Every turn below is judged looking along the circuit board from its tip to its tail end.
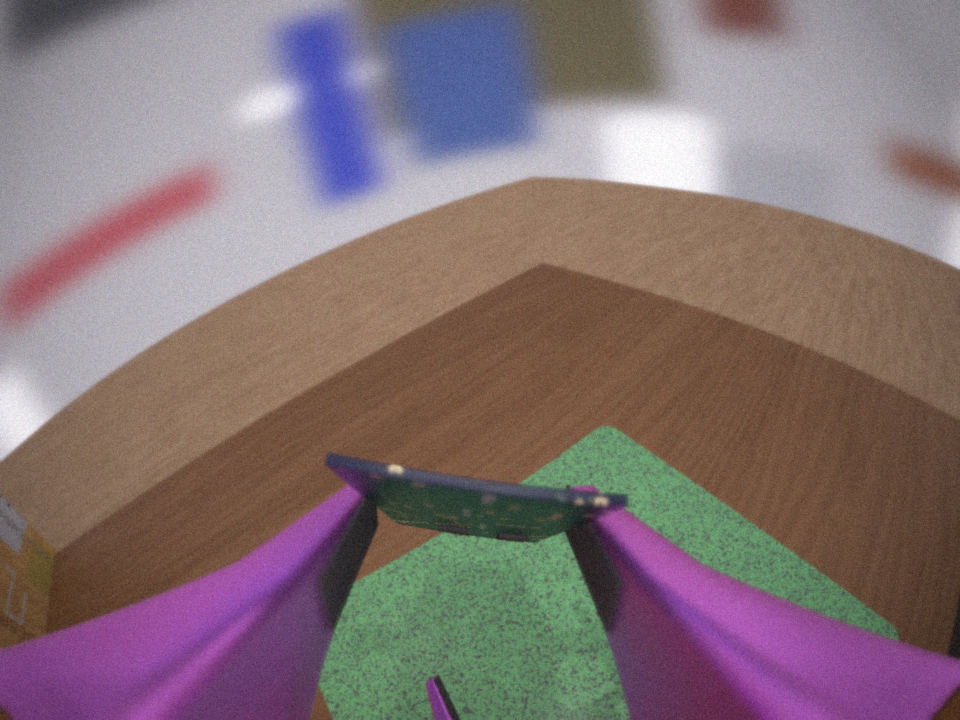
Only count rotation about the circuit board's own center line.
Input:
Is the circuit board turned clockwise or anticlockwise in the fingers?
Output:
Anticlockwise
